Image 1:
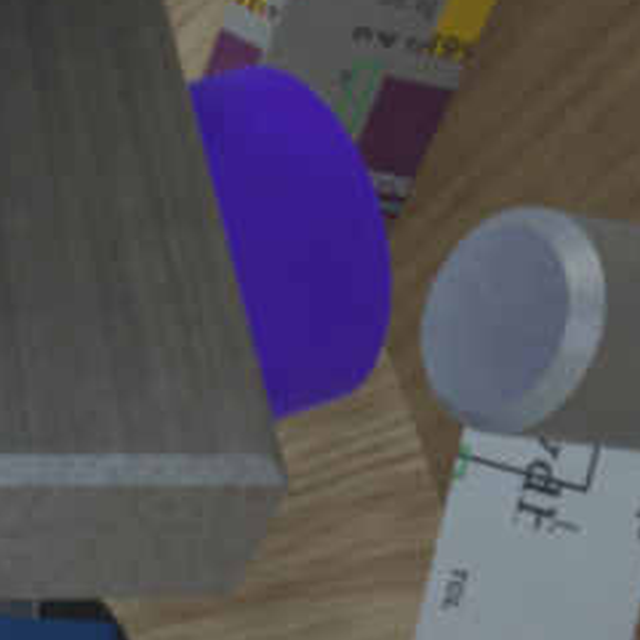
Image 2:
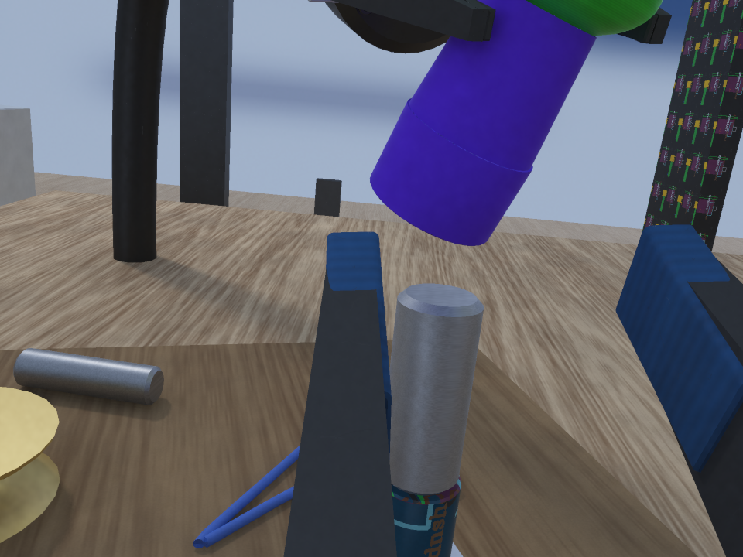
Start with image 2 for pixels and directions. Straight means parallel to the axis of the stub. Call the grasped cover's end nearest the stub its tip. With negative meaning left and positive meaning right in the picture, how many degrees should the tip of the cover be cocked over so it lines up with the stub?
22°

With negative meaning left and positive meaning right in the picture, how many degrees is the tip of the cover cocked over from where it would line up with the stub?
-22°

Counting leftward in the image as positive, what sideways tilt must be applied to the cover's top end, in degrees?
22°

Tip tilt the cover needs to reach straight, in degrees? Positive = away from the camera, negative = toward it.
-11°

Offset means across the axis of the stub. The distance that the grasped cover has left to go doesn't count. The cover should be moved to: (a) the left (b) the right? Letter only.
b

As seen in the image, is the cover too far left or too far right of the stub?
Too far left

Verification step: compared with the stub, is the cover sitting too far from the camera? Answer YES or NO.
NO

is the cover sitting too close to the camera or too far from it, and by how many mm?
too close to the camera, 2.0 mm
